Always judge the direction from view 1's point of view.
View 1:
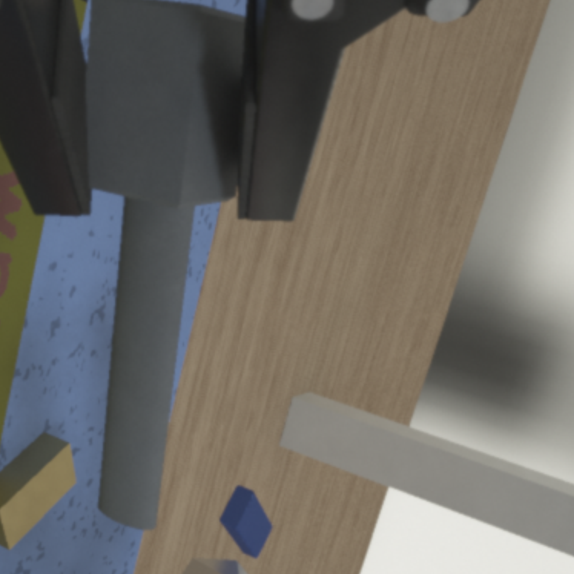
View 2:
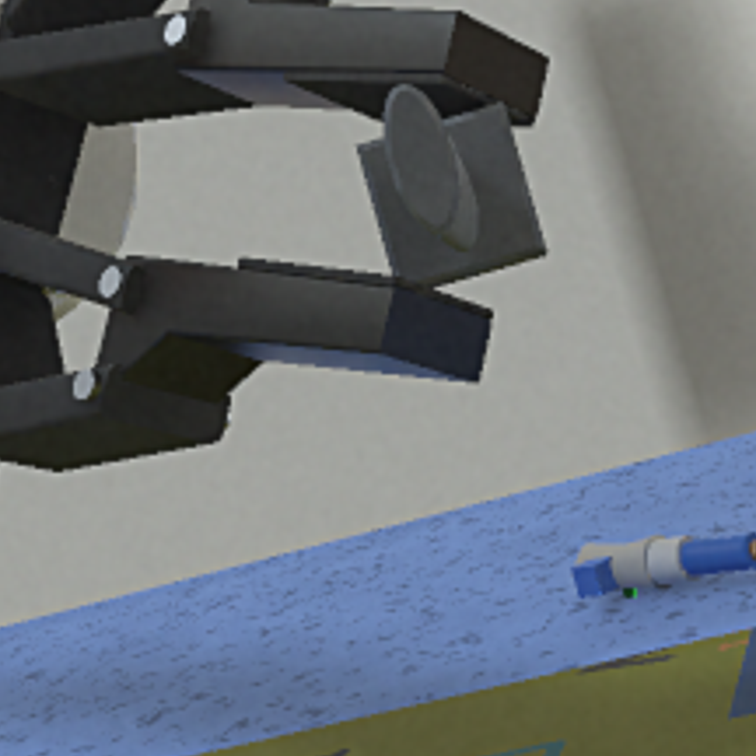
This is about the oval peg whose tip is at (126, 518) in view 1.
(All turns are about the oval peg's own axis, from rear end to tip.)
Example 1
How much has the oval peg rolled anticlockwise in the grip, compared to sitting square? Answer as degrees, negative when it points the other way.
-28
